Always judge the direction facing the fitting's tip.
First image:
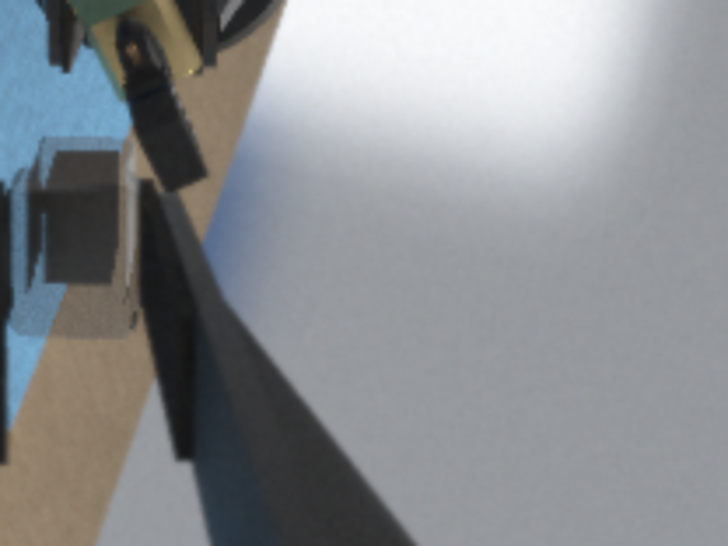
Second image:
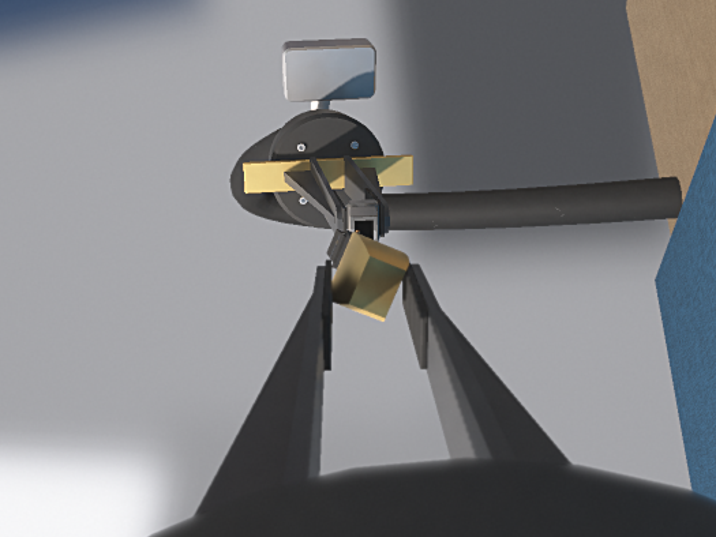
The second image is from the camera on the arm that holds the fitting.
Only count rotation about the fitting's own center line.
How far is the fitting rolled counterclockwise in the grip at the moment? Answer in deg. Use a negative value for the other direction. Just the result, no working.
+24.6
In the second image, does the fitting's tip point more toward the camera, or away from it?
Away
